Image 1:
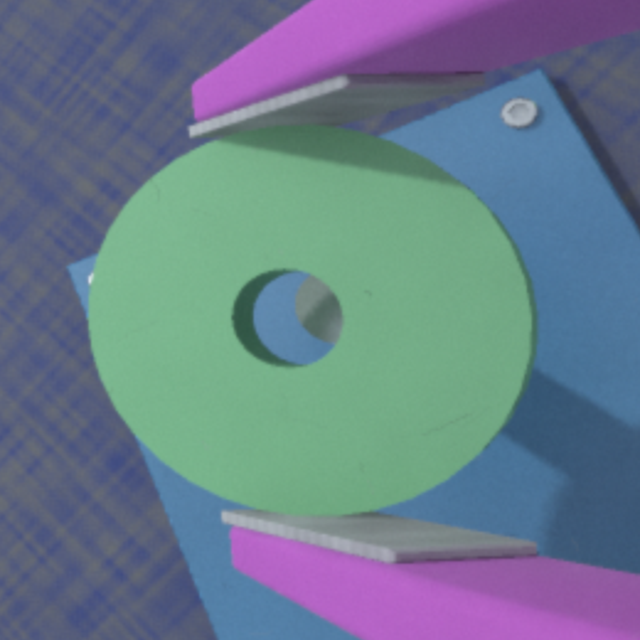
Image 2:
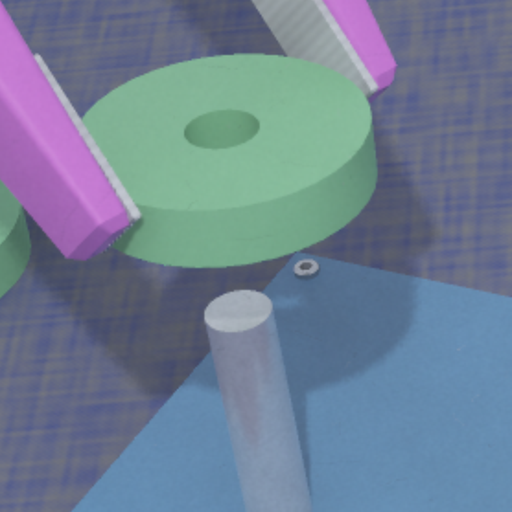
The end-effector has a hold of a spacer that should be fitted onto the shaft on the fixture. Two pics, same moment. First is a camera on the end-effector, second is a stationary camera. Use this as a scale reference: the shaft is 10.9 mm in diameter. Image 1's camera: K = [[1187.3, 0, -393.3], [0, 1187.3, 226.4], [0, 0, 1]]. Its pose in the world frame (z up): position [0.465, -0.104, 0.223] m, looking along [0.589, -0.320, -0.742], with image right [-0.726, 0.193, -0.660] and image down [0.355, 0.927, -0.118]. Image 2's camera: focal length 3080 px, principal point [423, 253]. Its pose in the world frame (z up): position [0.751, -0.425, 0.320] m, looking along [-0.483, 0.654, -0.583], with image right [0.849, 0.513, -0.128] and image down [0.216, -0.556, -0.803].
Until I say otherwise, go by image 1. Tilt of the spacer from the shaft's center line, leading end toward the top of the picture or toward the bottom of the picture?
up
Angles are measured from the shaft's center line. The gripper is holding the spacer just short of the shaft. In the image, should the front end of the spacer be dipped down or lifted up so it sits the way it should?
down
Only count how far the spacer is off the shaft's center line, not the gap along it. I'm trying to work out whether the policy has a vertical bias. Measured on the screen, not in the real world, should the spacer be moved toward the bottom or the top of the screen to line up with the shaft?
Top
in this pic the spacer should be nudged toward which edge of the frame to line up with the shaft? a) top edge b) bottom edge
a
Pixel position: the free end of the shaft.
[339, 305]
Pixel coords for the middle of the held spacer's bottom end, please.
[305, 317]
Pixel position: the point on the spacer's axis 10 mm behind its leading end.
[286, 318]
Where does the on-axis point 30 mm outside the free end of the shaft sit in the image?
[288, 287]
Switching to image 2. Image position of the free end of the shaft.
[238, 310]
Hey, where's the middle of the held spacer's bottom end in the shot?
[229, 186]
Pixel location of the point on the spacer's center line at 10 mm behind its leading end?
[222, 131]
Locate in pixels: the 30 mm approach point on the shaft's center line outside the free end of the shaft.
[206, 155]
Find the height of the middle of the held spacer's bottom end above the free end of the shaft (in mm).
22.4
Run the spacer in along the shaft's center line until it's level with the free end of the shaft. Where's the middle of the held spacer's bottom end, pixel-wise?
[253, 301]
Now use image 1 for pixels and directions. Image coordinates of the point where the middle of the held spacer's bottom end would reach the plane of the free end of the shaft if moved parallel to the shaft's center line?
[341, 327]
